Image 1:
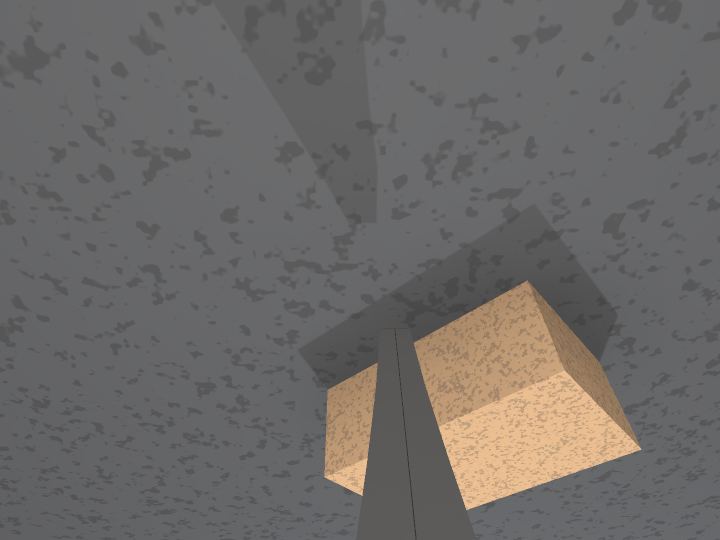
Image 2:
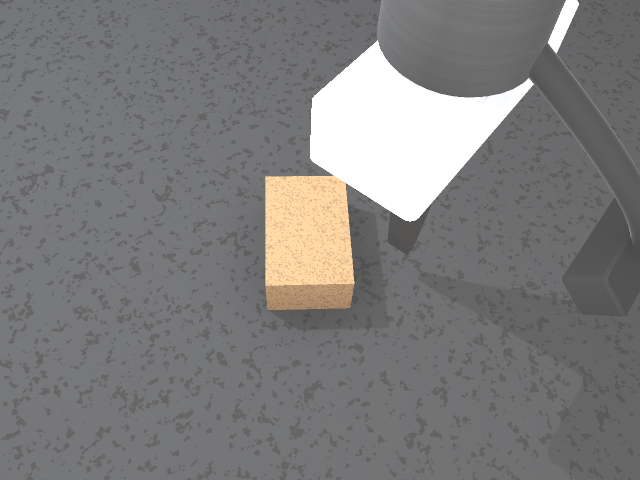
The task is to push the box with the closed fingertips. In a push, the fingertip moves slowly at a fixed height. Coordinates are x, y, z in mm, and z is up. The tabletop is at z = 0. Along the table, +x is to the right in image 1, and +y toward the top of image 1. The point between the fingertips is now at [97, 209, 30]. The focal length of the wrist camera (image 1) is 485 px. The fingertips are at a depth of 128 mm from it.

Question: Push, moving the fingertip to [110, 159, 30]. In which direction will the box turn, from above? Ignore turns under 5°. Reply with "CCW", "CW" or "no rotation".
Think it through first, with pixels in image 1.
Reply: The push goes from [393, 344] to [425, 442].
In image 1, it goes mostly down.
The center of mass is at [469, 416]. Projected to the push's height, it's at [475, 448].
The push's line passes left of the center of mass.
Pushing down, left of the center of mass, turns it counterclockwise.
Answer: CCW

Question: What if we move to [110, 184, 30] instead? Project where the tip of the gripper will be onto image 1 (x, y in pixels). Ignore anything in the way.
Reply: [432, 398]

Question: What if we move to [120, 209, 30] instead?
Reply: [479, 343]

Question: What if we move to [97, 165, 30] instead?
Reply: [386, 432]

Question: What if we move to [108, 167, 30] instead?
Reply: [419, 429]

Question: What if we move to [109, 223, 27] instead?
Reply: [441, 300]

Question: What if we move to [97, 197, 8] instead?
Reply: [386, 316]

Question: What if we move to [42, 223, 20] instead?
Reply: [179, 285]

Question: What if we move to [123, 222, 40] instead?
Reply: [508, 339]
